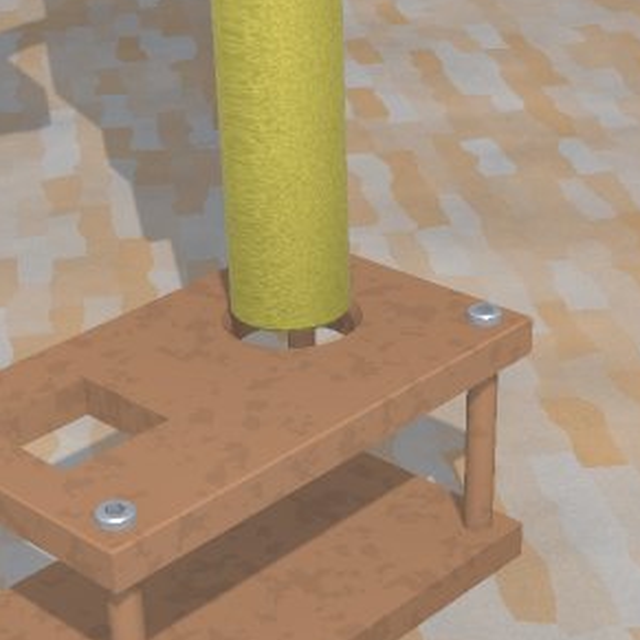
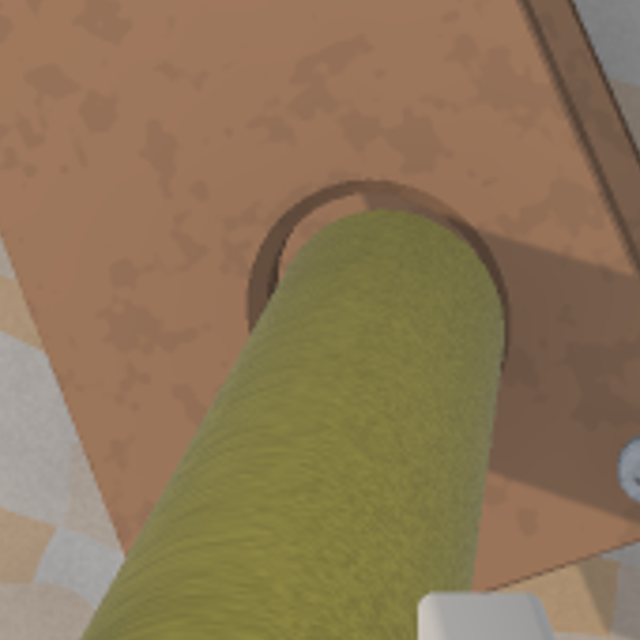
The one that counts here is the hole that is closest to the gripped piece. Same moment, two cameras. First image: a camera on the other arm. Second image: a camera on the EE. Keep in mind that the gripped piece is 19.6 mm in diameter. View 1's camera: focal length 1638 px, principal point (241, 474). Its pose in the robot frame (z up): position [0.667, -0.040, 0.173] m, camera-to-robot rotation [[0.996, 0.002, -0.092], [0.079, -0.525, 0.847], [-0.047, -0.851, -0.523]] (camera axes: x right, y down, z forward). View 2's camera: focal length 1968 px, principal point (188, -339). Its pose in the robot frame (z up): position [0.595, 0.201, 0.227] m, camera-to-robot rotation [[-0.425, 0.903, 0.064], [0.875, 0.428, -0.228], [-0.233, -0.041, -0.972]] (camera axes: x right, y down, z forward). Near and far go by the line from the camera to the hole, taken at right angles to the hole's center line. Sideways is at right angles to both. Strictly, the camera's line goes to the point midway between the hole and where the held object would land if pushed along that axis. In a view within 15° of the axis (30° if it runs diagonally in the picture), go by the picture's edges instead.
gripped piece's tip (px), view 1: (291, 309)
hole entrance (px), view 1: (291, 315)
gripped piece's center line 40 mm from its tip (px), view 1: (279, 66)
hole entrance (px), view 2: (376, 314)
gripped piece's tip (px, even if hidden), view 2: (390, 321)
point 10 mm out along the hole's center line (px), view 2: (359, 348)
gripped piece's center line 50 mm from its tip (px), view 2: (311, 557)
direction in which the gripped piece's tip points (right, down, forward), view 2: [0.20, 0.04, 0.98]
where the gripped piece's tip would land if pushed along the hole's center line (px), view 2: (391, 319)
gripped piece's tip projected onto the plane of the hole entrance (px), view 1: (291, 312)

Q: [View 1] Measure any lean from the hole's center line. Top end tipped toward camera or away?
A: away

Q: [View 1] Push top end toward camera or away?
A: toward

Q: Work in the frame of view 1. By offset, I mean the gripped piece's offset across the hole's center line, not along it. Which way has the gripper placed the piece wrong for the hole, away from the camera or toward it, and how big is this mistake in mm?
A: Away from the camera, 1 mm.

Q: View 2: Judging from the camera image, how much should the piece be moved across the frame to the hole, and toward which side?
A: 1 mm toward the left

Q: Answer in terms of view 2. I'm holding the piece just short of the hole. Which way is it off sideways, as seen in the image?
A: Right.
